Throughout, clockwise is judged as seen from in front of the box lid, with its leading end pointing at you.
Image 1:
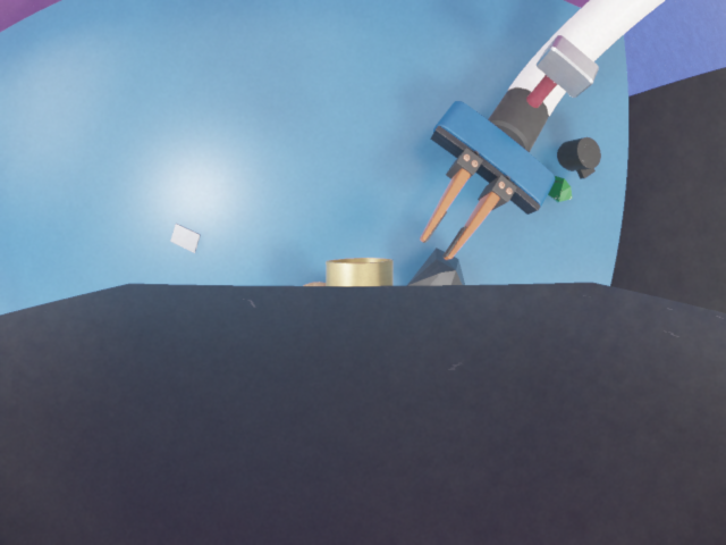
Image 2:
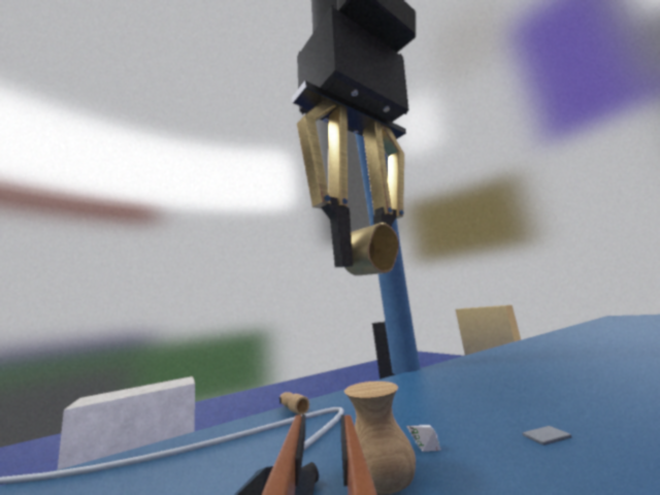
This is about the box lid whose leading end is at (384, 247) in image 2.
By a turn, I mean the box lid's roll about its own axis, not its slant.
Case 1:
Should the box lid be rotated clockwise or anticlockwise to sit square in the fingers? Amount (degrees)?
Anticlockwise, 31 degrees
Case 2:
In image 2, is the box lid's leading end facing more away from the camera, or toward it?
Toward
